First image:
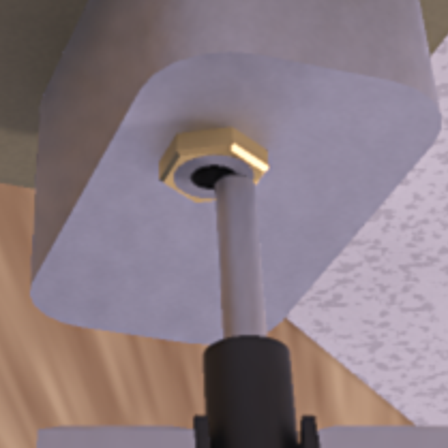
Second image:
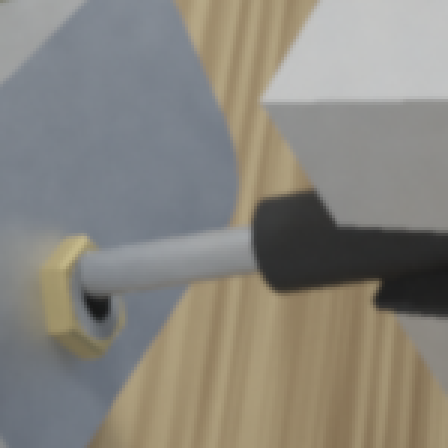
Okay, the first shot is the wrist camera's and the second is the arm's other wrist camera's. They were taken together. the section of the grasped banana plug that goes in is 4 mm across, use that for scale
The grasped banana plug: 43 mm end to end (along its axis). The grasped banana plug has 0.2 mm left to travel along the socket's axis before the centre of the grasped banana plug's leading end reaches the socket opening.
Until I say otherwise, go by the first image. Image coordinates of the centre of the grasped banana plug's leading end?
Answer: [234, 181]
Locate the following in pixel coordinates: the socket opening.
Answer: [213, 177]
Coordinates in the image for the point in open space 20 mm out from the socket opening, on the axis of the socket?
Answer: [223, 373]
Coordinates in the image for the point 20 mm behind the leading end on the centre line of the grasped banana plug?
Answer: [247, 376]
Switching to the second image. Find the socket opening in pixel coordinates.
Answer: [96, 295]
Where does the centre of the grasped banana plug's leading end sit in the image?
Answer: [87, 275]
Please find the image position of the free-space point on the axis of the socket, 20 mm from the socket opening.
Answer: [306, 263]
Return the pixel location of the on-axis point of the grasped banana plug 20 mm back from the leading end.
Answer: [297, 241]
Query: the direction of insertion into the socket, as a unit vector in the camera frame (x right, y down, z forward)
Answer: [-0.77, 0.18, 0.61]
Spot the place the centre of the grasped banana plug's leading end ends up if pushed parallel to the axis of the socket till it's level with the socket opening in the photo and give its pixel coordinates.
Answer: [85, 276]
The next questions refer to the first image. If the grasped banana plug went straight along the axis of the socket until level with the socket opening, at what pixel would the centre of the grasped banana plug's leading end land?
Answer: [234, 180]
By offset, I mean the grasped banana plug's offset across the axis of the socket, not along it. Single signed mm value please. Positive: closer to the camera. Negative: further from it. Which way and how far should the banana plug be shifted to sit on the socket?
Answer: 1
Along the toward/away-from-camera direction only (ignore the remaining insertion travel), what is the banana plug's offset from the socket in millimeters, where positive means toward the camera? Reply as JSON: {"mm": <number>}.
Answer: {"mm": -1}
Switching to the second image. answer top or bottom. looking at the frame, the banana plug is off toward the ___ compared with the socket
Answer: top
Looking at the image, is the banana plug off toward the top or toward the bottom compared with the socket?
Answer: It's off toward the top of the image.
